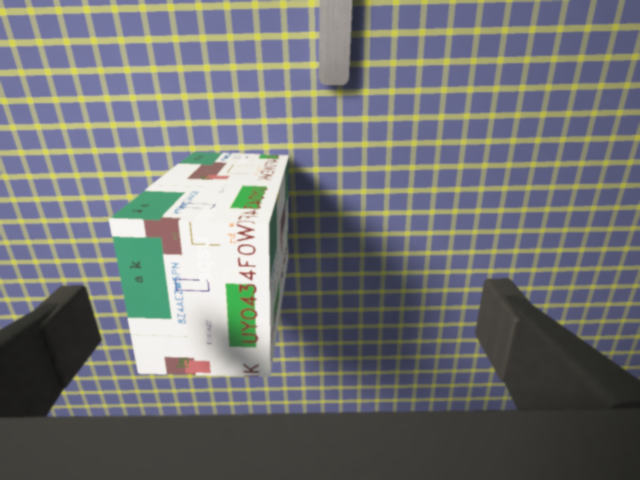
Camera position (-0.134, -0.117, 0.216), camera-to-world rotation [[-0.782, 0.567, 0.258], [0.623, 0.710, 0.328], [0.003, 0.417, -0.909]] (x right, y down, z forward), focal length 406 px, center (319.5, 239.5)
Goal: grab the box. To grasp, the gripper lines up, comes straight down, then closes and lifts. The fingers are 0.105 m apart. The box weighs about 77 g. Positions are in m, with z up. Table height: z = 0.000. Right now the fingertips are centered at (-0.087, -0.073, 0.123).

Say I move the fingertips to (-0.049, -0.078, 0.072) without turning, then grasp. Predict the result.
It's held firmly, and lifts cleanly.

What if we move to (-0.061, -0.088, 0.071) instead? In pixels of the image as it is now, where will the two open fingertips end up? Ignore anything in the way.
(87, 244) and (353, 239)

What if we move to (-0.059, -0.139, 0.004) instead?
(72, 119) and (279, 116)

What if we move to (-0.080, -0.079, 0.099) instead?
(100, 269) and (422, 264)

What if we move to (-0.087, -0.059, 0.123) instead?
(132, 343) and (501, 337)
